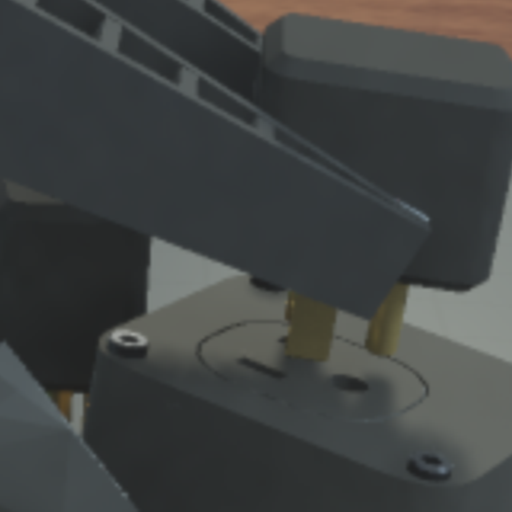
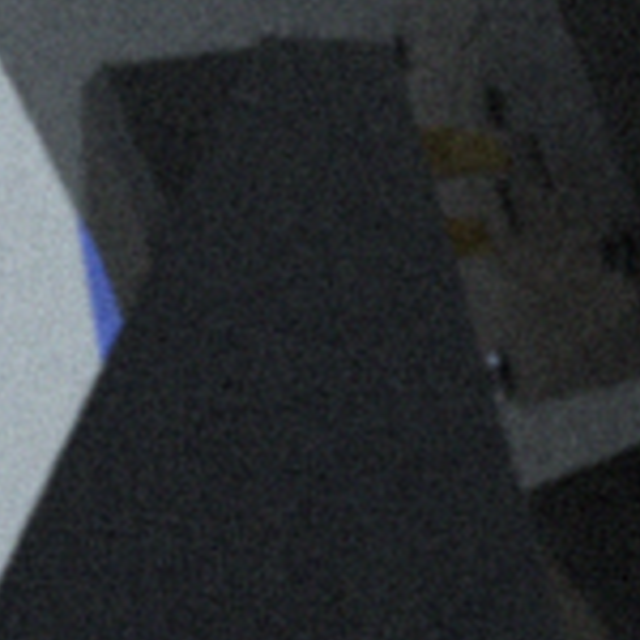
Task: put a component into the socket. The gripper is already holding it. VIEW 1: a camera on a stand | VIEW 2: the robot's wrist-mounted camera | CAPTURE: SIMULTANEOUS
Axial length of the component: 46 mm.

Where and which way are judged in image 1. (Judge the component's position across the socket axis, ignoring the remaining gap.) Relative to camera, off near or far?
Far

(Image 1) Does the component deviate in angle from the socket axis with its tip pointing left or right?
Right

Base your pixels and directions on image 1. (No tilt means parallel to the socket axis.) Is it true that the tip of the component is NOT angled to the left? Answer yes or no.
yes

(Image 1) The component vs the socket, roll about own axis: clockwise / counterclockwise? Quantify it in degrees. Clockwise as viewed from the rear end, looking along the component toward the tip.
Counterclockwise, 28.8°

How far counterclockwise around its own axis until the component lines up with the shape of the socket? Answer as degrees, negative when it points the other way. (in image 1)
-28.8

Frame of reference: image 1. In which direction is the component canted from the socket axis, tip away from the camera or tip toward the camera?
Away

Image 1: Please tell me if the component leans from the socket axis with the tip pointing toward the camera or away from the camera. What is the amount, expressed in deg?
Away, 2.8°

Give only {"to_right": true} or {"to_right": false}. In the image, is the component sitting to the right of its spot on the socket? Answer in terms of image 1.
{"to_right": true}

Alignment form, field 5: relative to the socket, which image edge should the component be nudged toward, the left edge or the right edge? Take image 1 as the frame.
Left edge
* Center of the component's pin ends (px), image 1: [340, 345]
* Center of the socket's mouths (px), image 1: [312, 369]
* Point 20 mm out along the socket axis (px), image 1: [341, 241]
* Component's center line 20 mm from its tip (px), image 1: [363, 219]
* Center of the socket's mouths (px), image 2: [510, 149]
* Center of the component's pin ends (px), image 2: [475, 168]
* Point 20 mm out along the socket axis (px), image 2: [354, 175]
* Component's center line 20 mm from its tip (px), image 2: [325, 192]
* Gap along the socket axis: 3 mm
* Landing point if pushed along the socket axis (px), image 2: [493, 164]
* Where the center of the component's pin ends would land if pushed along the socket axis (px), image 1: [336, 360]

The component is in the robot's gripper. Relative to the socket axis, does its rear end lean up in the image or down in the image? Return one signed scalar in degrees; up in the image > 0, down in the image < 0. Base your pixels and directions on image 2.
0.7

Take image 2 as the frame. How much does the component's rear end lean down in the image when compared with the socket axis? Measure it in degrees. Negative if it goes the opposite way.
-0.7
